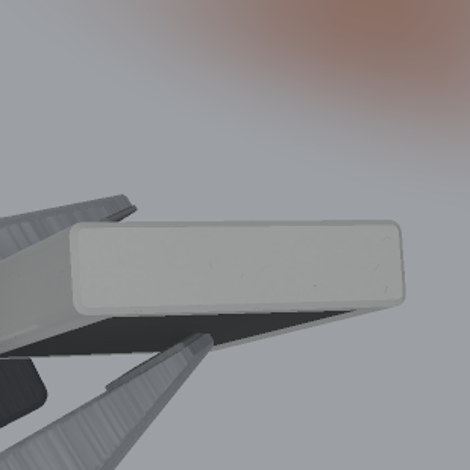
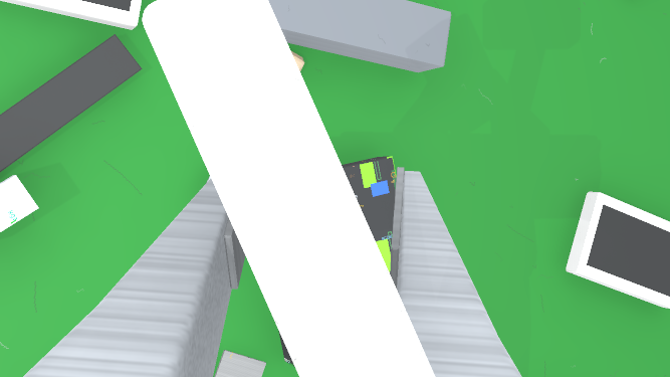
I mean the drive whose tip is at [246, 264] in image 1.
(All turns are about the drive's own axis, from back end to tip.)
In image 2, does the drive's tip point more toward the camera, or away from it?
Away
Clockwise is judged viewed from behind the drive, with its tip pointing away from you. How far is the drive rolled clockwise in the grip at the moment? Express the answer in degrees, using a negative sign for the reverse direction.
-28
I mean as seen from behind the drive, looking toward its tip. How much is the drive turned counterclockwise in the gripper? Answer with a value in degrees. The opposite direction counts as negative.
28
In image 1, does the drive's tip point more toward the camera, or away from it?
Toward
